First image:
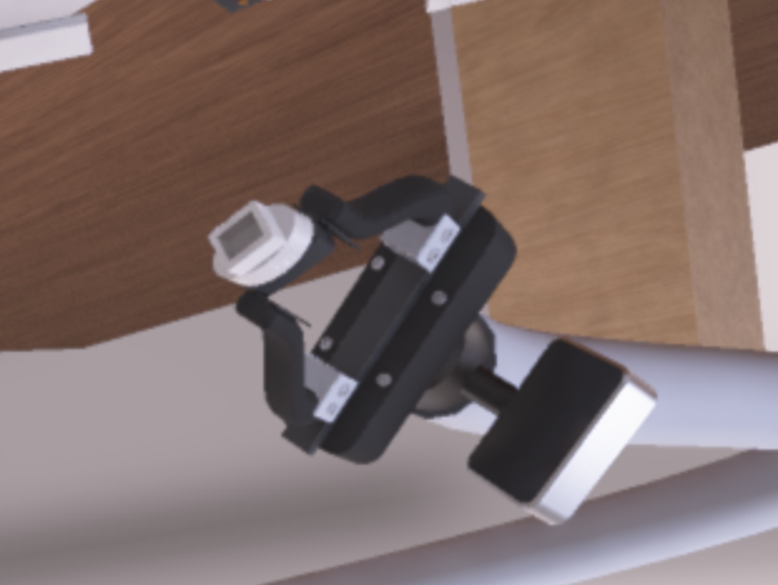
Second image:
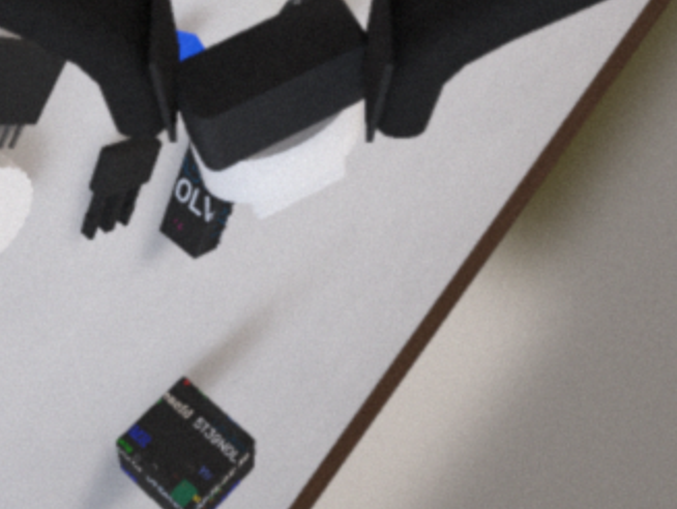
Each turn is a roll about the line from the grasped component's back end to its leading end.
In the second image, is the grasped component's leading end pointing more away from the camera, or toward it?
Away

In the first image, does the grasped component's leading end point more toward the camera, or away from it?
Toward

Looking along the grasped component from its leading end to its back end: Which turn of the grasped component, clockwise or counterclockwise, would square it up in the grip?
Counterclockwise
